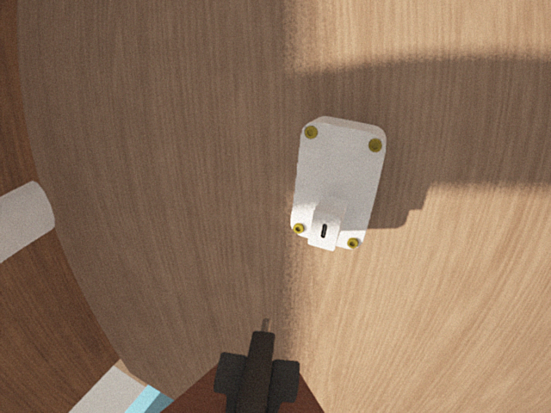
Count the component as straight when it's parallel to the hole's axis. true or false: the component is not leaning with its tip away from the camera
false
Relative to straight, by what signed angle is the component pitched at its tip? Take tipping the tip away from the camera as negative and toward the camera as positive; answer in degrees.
-13.2°
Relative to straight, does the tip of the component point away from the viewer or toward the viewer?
away
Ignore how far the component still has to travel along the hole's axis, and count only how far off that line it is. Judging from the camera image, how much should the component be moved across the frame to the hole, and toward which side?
2 mm toward the right
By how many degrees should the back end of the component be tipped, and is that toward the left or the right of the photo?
13.8°, toward the left.
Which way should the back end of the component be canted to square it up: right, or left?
It should be canted left.
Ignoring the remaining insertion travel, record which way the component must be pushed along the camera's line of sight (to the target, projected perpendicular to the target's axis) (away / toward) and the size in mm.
Away, 3 mm
